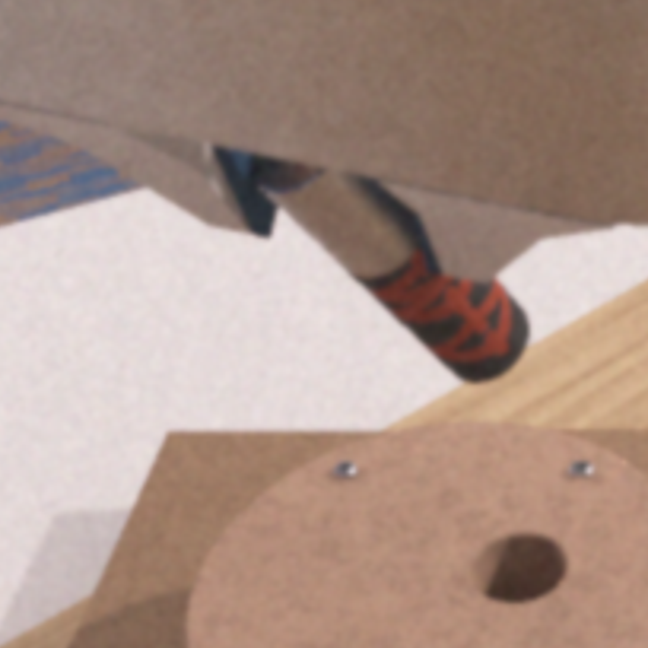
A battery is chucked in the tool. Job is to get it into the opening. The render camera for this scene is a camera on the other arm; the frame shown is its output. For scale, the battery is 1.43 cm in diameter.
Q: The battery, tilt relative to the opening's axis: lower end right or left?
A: Right

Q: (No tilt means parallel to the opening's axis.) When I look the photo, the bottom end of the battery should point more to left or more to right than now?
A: left

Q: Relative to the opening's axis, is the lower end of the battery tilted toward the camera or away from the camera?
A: Away

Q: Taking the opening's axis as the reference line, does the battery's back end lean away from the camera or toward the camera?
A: Toward

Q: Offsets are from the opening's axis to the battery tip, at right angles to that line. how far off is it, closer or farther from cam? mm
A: farther, 3 mm

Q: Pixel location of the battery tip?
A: (487, 341)

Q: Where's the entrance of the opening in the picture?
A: (518, 566)

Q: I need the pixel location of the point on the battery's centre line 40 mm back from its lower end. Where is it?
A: (341, 187)

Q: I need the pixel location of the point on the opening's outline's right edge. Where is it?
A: (566, 559)

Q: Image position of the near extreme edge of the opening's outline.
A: (523, 600)

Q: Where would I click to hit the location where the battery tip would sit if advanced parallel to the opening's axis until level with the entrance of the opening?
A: (521, 552)

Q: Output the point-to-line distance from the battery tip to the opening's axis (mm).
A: 3 mm
